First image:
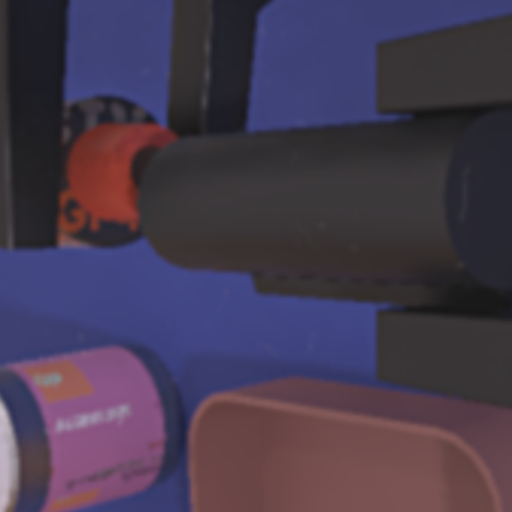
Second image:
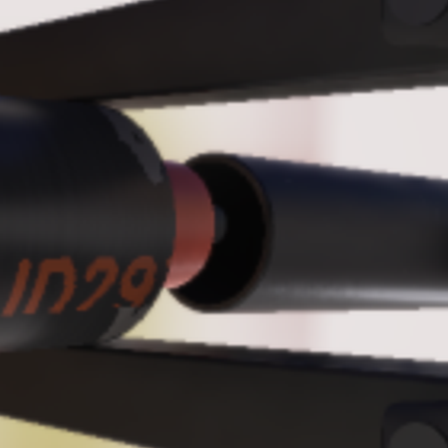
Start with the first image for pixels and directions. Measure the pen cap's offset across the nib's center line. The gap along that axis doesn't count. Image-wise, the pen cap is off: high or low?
Low

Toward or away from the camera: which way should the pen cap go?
Away from the camera

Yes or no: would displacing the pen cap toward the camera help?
No

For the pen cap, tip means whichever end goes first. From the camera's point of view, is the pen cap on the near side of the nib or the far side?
The near side.

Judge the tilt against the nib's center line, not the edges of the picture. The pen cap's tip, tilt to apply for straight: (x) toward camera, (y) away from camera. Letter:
x

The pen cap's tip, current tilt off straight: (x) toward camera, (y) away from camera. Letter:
y
